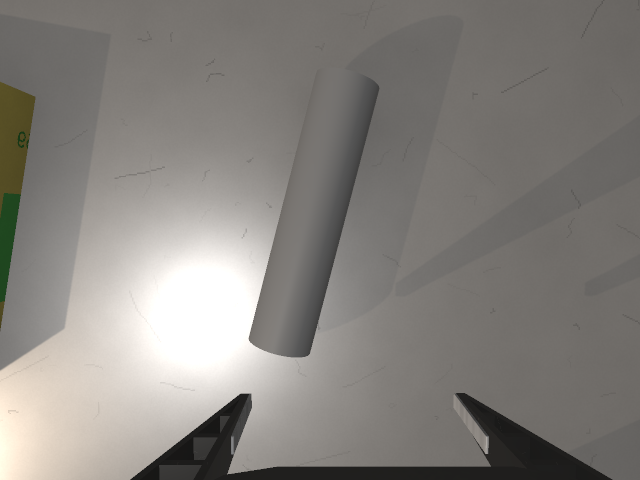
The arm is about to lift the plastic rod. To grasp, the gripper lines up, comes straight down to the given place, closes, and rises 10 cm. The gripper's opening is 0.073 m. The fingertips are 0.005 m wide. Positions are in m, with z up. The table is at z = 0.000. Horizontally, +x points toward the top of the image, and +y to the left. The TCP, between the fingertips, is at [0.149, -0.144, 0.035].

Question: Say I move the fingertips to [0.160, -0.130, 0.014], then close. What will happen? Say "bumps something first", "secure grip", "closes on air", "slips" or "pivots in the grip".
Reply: slips
